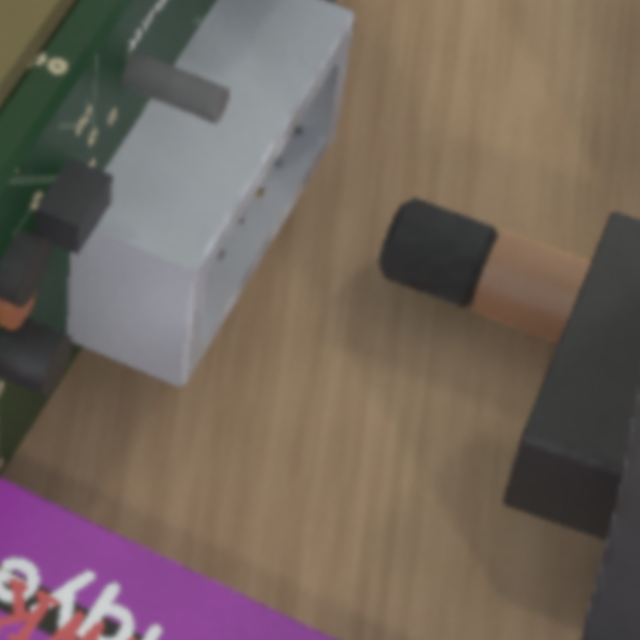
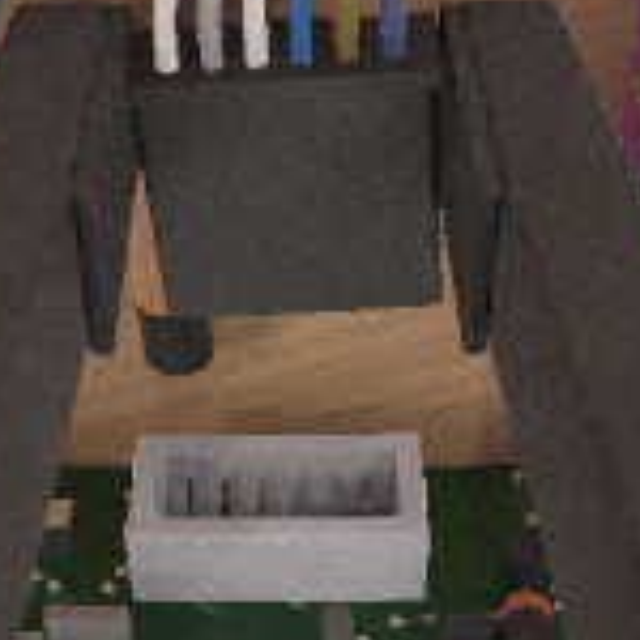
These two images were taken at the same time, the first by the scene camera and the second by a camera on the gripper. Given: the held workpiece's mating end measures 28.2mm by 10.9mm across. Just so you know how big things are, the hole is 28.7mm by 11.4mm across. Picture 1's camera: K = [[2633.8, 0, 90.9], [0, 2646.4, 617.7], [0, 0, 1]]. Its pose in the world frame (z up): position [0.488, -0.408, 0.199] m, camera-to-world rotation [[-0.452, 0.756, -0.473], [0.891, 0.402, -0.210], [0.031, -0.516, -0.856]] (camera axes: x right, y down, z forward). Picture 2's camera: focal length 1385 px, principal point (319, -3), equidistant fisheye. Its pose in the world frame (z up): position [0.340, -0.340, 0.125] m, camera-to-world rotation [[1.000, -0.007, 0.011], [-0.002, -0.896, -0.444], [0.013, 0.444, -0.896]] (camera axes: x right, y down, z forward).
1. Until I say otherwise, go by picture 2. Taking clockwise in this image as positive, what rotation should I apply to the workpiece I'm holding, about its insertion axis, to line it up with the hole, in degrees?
-1.7°

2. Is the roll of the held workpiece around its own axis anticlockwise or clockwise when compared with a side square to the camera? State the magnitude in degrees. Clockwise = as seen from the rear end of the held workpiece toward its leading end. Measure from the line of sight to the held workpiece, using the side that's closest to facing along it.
5.2 degrees clockwise

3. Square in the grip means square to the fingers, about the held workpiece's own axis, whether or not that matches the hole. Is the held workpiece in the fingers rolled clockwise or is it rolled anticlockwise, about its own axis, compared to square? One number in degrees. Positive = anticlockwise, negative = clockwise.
-2.4

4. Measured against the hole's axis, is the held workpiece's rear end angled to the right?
No

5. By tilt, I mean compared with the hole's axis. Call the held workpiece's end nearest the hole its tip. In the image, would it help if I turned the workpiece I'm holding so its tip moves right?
No

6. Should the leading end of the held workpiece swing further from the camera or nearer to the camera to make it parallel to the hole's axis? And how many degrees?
0.0 degrees
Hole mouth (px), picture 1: (270, 200)
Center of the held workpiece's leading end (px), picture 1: (556, 355)
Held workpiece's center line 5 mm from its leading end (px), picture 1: (610, 373)
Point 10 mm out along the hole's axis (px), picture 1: (369, 241)
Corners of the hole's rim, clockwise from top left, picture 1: (340, 54), (327, 137), (199, 348), (207, 269)
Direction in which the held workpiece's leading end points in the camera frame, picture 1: [-0.92, -0.34, 0.17]
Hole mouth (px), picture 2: (277, 482)
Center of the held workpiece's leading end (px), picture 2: (305, 281)
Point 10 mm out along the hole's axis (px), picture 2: (275, 422)
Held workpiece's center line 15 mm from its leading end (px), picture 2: (292, 162)
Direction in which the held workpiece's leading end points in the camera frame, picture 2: [0.08, 0.89, 0.44]
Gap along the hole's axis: 29.9 mm
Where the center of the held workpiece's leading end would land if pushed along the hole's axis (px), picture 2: (307, 479)
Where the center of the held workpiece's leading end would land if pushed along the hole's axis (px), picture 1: (253, 230)

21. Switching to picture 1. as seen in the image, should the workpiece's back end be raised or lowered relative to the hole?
it should be lowered.

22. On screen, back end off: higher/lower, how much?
Higher, 3.6°
